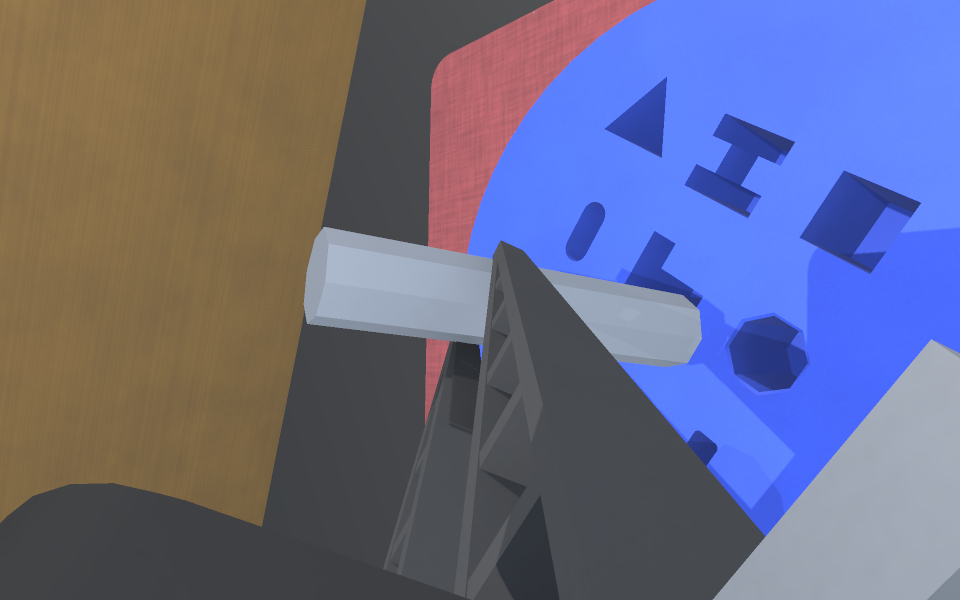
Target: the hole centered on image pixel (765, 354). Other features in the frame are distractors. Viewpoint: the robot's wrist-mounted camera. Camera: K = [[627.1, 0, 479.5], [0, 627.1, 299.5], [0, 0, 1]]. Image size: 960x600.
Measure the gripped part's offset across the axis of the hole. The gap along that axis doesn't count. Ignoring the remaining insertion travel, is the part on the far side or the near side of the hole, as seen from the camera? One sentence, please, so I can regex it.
It is on the far side.
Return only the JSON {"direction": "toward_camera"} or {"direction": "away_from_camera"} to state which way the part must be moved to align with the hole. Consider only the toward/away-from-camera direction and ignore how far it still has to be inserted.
{"direction": "toward_camera"}
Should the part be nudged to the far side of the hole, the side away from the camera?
No
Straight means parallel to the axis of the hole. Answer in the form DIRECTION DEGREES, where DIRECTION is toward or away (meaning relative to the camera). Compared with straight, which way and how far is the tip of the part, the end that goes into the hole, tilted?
toward 18
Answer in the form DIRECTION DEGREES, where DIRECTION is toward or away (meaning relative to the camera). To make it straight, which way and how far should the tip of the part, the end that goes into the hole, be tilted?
away 18
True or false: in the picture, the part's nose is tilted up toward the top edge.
False
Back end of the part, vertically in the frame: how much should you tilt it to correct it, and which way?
4°, down
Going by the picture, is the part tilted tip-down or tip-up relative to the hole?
tip-down
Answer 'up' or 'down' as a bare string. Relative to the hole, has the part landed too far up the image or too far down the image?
up
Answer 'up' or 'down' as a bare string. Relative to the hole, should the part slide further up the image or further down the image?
down
